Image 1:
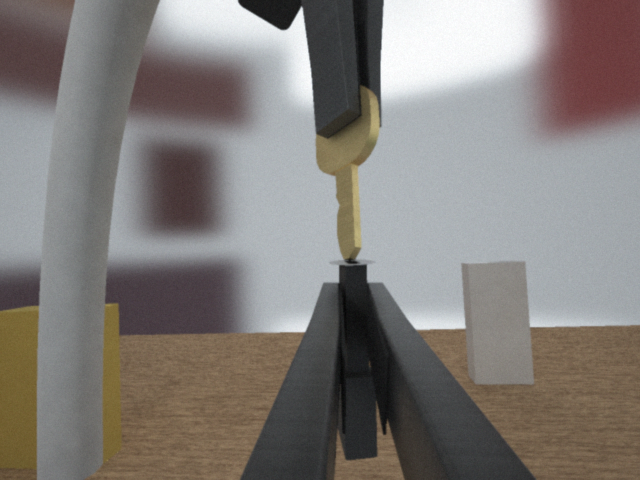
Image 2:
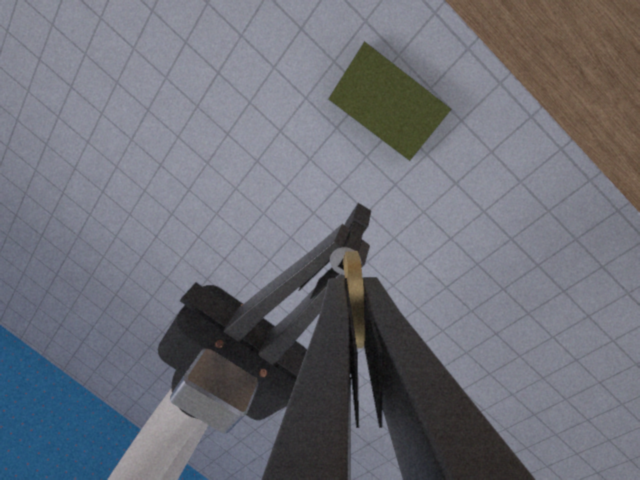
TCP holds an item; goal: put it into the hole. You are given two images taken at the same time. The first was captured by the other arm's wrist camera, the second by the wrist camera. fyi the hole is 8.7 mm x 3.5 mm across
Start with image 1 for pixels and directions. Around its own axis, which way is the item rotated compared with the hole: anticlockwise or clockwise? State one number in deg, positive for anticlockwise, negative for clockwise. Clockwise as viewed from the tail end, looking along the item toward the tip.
33
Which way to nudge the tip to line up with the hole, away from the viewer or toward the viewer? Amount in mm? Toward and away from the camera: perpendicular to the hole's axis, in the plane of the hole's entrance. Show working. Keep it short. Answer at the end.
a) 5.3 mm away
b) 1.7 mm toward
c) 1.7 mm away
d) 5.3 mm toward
Image 1: tip at [349, 259], hole at [352, 262]
Image 2: tip at [346, 258], hole at [345, 261]
Let g be the gap along the axis, d the offset away from image 1's camera, and s the offset to the right in image 1
s ≈ -0.7 mm
In image 1 it looks 0.9 mm out along the axis: 0.99 g + 0.12 d = 0.9
In image 2 it looks -1.2 mm out along the axis: 0.51 g - 0.76 d + 0.4 s = -1.2
Solving: g = 0.7 mm, d = 1.7 mm
So: b
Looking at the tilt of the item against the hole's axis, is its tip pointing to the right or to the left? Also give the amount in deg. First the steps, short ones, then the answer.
Tip at [349, 259]
30 mm back along its center line: [346, 167]
If it were straight, that would be at [347, 158]
The difference has a component of 1.5 px to the left
At about 3.25 px/mm, that's 1.5 / 3.25 = 0.5 mm
Its tail end leans asin(0.5 / 30) = 1° that way, so its tip points to the right
So: 1° right
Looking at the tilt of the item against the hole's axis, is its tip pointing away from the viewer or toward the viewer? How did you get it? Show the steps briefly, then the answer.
If it were straight, the item would be seen about 84° from end-on
It's seen about 101° from end-on
Its tail end leans 101 - 84 = 17° away from the viewer, so its tip points toward the viewer
So: Toward
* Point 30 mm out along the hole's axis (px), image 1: [349, 159]
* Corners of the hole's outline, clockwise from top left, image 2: [347, 252], [354, 256], [343, 270], [337, 266]
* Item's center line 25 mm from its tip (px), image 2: [350, 278]
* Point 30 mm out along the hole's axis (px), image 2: [333, 302]
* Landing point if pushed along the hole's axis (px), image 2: [346, 258]
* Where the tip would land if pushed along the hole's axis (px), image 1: [349, 261]
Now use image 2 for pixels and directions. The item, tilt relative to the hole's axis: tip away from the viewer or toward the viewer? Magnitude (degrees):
15° away
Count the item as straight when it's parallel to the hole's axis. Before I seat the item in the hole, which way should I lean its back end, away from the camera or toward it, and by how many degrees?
Away from the camera, by 15 degrees.
